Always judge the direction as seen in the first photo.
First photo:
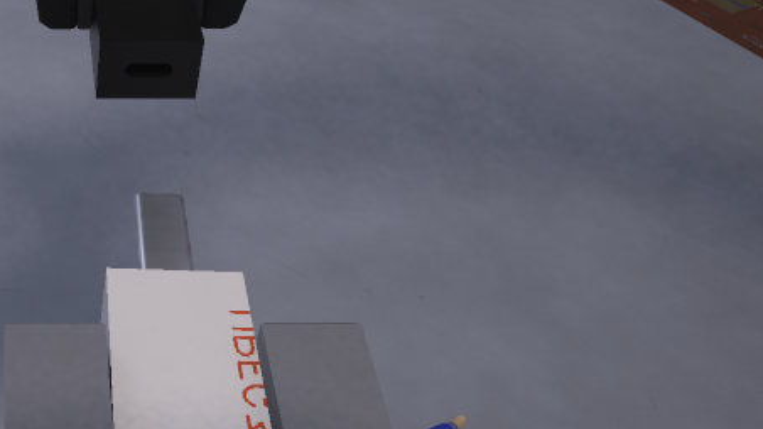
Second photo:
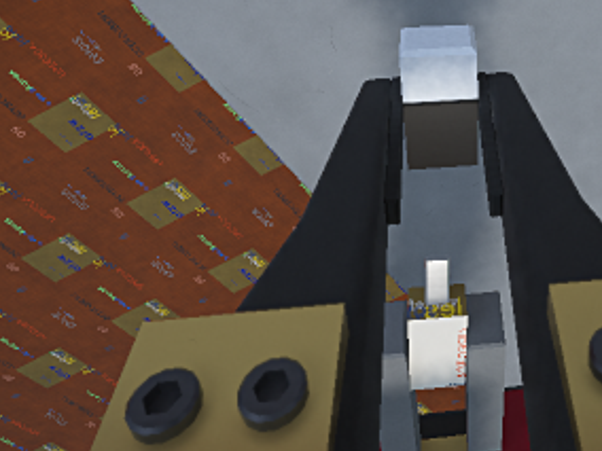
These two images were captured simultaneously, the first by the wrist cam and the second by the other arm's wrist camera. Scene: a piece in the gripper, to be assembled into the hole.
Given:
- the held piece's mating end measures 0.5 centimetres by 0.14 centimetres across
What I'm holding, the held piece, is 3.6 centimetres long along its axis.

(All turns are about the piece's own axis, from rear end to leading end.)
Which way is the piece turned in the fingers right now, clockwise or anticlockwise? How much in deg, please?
0°
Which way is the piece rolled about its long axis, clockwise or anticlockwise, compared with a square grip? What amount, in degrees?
0°
